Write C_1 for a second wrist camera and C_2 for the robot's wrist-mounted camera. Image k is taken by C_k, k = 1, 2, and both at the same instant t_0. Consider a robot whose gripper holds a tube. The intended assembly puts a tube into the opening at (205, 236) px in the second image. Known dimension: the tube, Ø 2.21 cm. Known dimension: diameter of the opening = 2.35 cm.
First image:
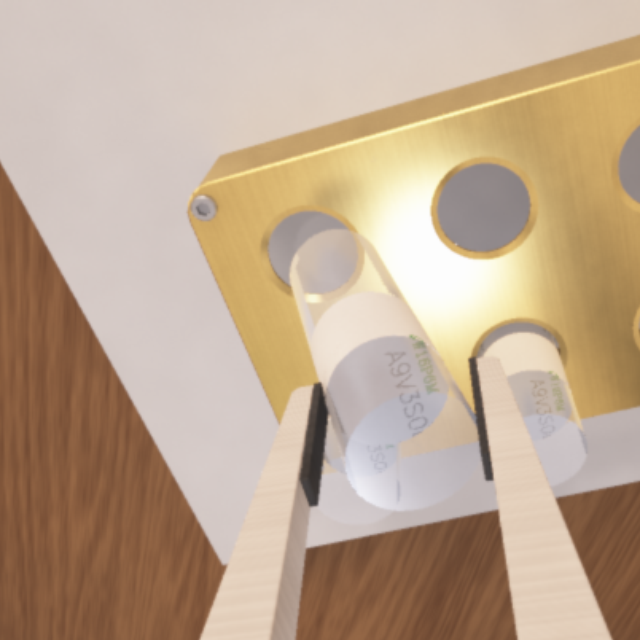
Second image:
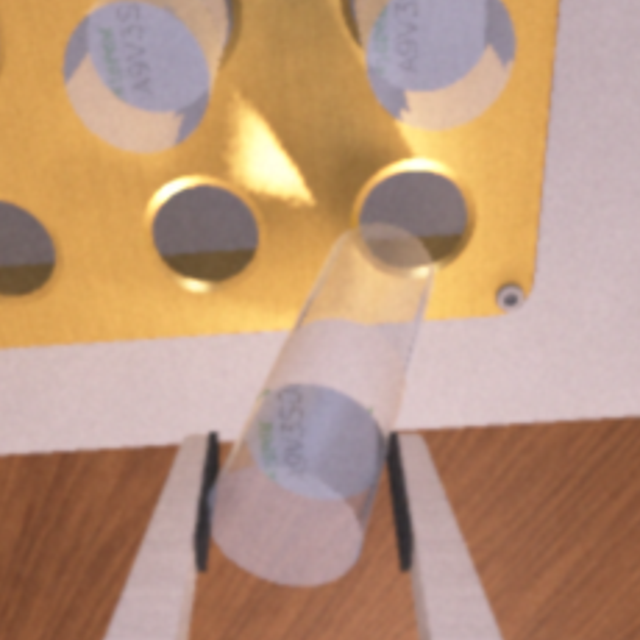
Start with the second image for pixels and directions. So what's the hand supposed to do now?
Swing the tube's rear end 14 degrees right, pivoting on its tip. Shift the tube 37.0 mm left and 2.6 mm away from the camera. Then slide it straight in.
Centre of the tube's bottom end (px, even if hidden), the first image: (336,272)
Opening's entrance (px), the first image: (484,210)
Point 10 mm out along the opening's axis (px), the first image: (487,225)
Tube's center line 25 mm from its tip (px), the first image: (355,316)
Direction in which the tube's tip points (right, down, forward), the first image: [-0.23, -0.48, 0.85]
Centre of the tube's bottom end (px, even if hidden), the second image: (380,272)
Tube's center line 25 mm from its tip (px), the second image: (356,335)
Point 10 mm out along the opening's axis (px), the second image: (201,257)
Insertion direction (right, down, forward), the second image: [0.00, -0.62, 0.78]
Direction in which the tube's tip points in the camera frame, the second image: [0.24, -0.60, 0.76]
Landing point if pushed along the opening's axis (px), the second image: (374,231)
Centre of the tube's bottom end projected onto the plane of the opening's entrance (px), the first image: (341,241)
